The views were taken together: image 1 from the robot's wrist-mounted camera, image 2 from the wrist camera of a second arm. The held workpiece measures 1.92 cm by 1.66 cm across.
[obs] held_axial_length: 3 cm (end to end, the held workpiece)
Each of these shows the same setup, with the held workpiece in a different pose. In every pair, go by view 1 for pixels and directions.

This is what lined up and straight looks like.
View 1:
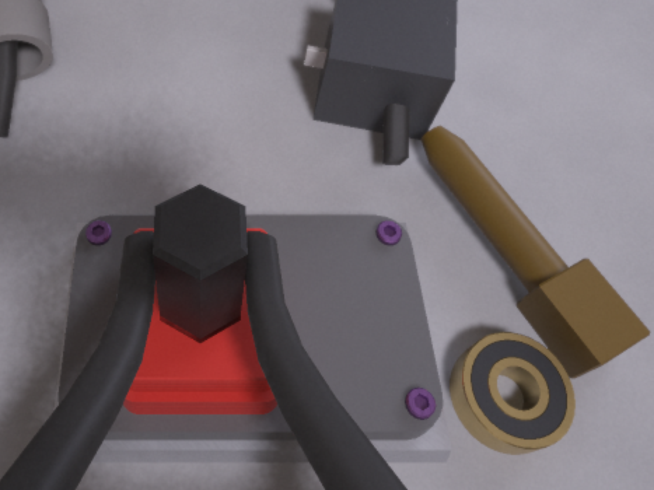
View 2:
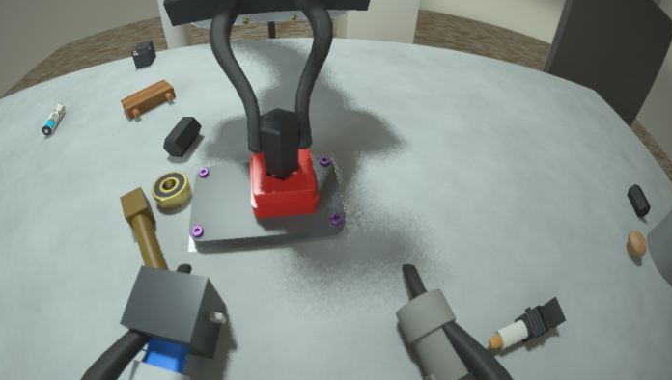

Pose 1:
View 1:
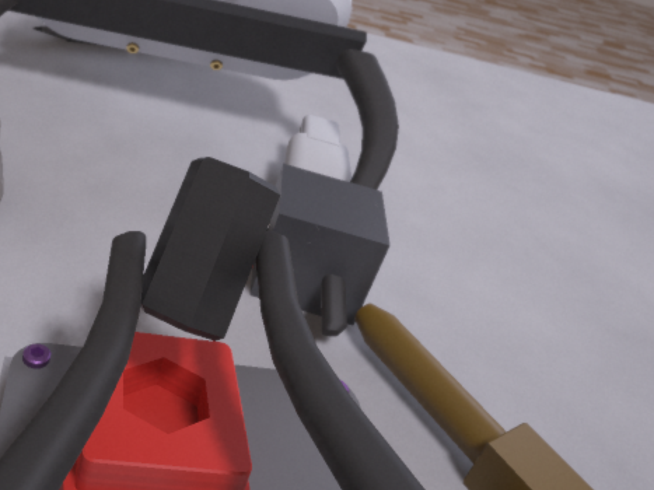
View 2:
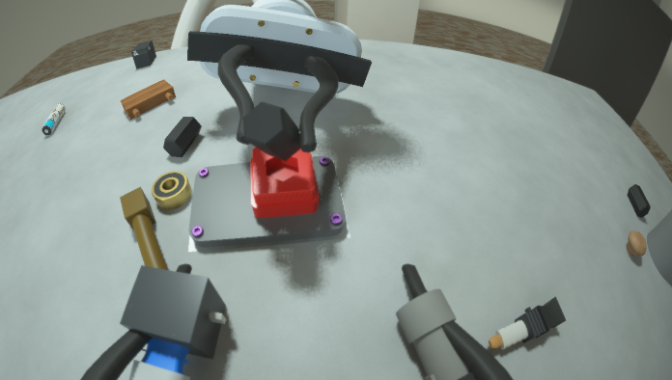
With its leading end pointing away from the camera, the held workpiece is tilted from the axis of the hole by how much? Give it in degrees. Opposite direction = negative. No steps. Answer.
-33
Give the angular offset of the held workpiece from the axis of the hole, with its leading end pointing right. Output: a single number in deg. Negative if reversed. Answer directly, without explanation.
-7
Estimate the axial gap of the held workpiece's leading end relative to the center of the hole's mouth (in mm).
17.3

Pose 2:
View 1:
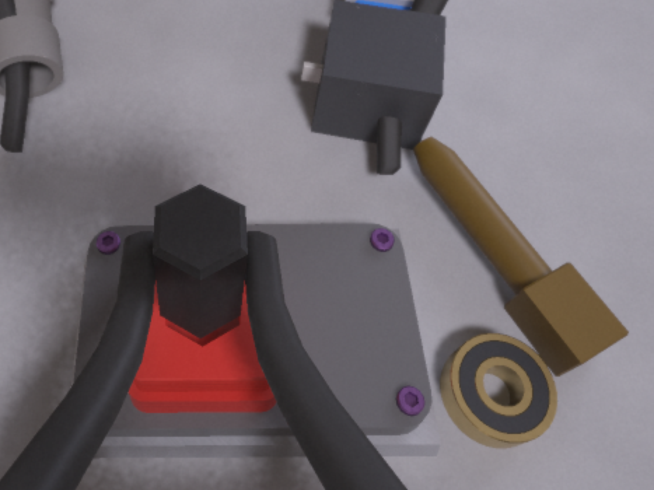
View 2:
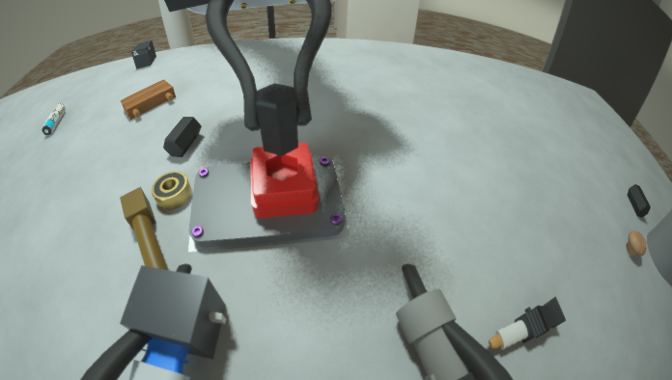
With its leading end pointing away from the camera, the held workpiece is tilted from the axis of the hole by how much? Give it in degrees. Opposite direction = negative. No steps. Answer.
0
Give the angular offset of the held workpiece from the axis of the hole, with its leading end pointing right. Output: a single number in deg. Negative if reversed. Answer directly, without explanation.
-1
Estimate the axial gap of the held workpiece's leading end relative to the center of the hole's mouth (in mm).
12.9

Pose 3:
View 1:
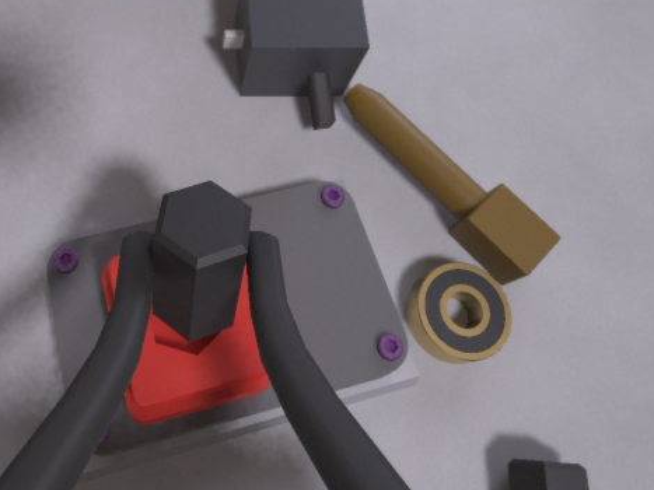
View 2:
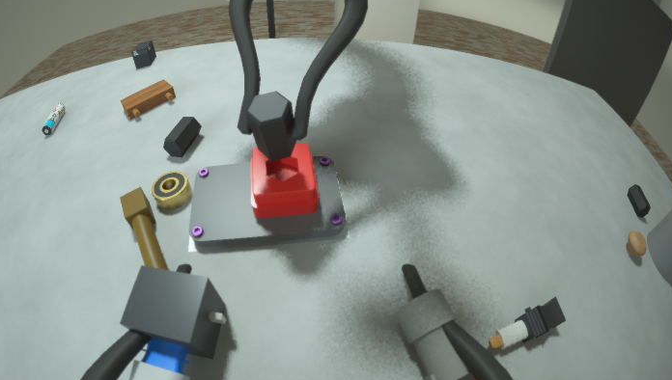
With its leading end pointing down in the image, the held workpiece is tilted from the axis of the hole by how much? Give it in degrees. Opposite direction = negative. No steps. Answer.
13
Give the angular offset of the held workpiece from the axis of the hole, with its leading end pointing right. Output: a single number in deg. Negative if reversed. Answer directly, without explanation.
-1
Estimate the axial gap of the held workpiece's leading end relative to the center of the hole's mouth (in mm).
13.7
